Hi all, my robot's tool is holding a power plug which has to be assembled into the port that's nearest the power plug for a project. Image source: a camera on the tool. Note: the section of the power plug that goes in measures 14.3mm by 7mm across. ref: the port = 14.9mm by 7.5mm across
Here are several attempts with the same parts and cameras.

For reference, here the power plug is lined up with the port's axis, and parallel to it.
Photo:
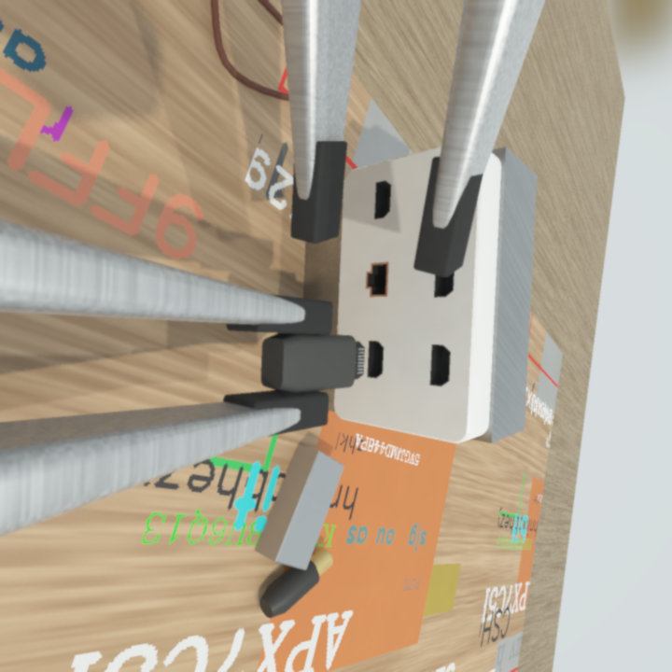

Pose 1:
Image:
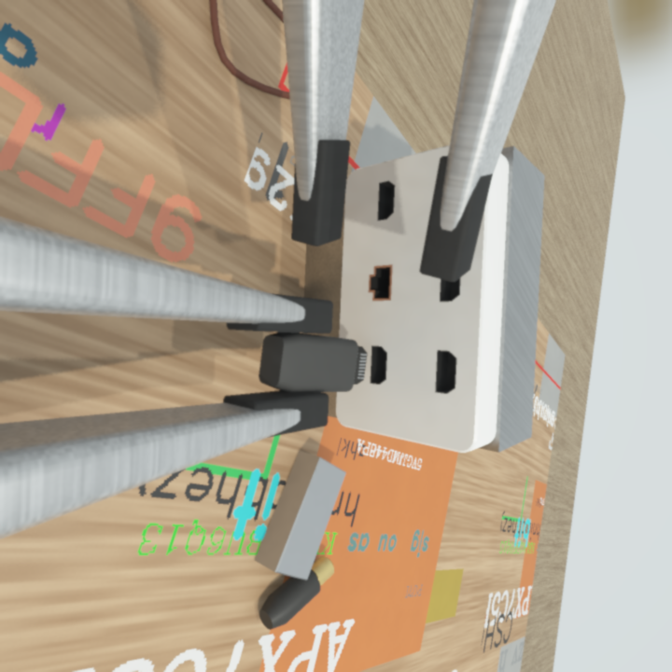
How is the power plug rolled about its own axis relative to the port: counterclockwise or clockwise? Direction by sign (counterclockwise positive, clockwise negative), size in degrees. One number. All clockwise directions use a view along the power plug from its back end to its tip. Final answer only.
-4
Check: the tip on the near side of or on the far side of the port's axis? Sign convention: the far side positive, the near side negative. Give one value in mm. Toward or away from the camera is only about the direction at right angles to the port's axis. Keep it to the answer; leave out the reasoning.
3.2
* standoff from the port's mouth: 8.3 mm
